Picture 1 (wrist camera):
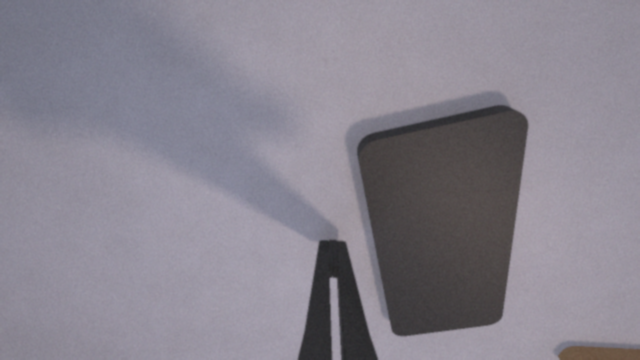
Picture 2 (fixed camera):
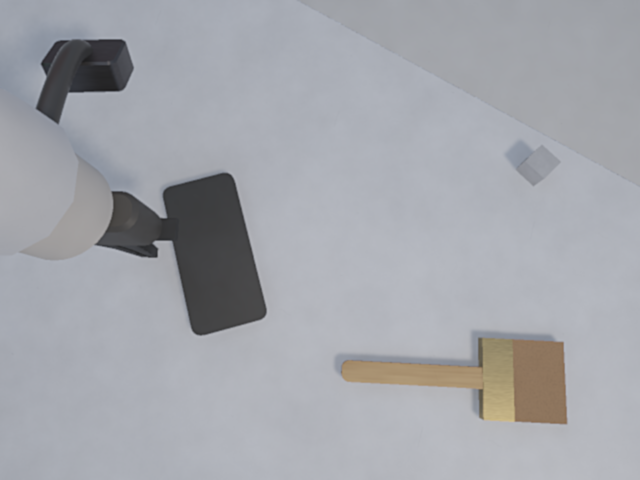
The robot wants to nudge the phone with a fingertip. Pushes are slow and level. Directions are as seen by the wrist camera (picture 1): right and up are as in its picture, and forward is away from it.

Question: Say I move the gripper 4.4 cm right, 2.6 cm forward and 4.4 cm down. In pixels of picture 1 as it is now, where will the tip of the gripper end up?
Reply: (400, 306)

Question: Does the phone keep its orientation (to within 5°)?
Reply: No
